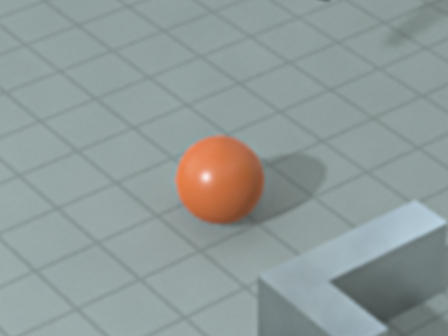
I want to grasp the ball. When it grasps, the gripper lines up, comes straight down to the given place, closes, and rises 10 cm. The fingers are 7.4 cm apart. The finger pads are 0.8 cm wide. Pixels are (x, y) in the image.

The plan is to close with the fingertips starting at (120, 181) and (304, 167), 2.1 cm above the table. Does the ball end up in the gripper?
Yes
